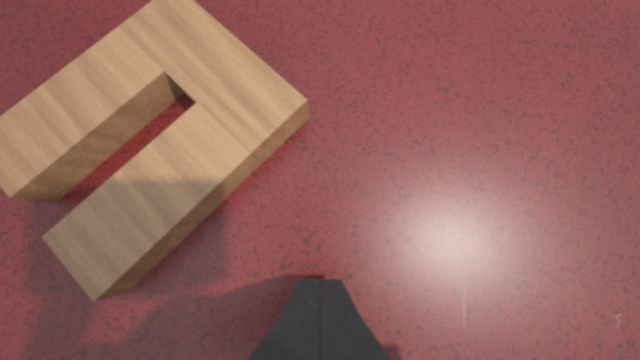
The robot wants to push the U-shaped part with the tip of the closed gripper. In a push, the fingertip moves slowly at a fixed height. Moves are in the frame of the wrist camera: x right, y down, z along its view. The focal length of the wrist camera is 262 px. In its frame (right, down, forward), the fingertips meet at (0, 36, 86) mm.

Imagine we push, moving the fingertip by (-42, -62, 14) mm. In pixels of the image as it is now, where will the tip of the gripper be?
(210, 110)

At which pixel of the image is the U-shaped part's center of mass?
(158, 124)

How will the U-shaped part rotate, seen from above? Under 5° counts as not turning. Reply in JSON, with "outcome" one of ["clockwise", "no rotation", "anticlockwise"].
{"outcome": "anticlockwise"}
